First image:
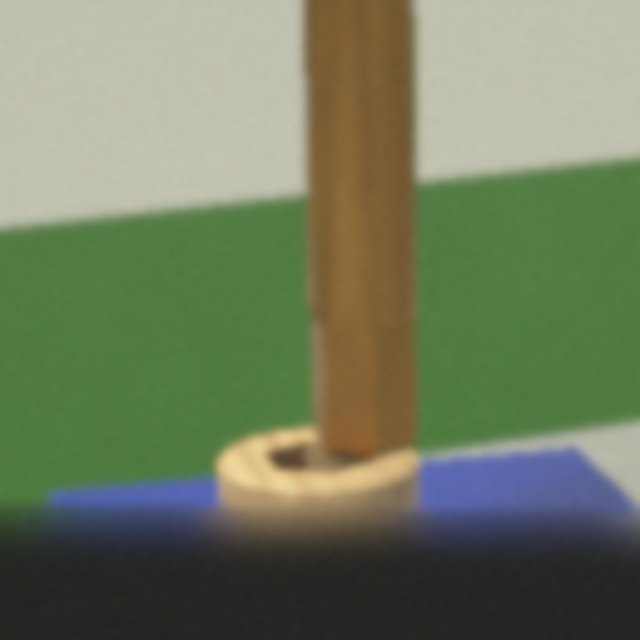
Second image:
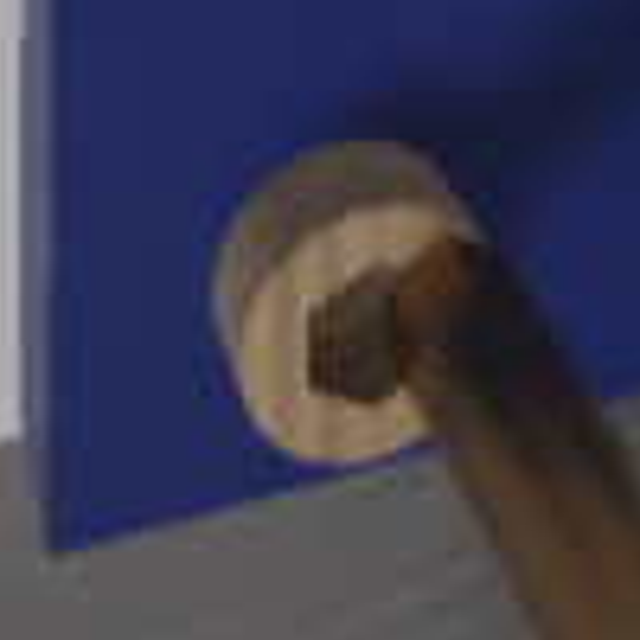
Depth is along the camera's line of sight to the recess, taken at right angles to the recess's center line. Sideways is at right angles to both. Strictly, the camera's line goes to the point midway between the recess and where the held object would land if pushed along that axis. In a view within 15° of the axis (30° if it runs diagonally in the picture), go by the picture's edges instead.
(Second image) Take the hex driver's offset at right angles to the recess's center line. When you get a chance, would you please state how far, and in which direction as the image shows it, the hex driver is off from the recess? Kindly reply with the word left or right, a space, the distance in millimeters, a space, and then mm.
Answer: right 4.1 mm
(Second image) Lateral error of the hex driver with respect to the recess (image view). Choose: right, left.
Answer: Right
